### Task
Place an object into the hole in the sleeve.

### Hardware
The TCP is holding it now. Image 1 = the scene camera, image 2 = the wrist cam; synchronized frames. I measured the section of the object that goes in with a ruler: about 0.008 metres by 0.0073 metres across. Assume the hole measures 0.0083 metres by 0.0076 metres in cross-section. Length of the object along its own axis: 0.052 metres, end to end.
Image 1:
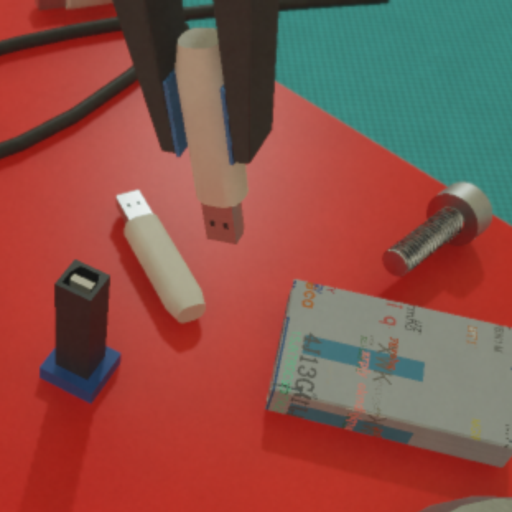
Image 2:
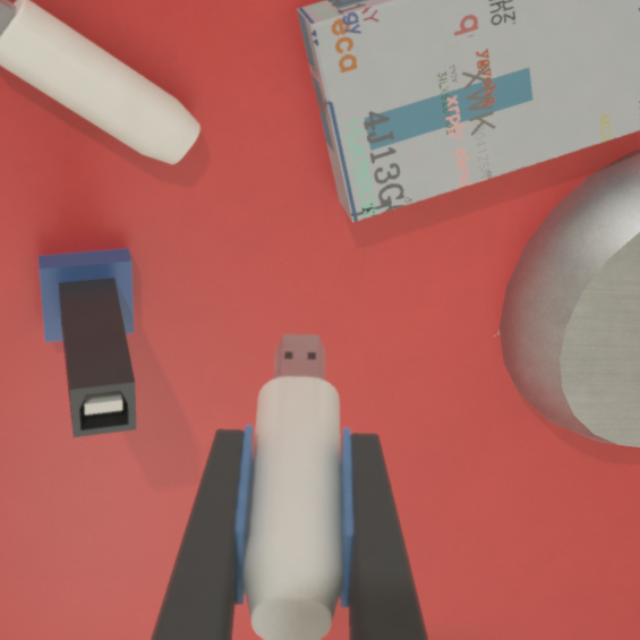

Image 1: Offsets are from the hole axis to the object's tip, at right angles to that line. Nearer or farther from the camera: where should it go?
nearer
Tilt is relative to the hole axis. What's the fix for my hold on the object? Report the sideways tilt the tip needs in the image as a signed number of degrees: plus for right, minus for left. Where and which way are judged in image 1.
-15°
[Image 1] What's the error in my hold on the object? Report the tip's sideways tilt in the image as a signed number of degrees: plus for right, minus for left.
15°
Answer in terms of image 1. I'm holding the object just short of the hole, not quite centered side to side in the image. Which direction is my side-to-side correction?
Leftward.
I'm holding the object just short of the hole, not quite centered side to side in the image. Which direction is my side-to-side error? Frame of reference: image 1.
Rightward.
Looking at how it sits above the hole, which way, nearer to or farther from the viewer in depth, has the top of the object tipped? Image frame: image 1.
Away from the viewer
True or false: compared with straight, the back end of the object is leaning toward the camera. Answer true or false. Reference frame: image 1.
false
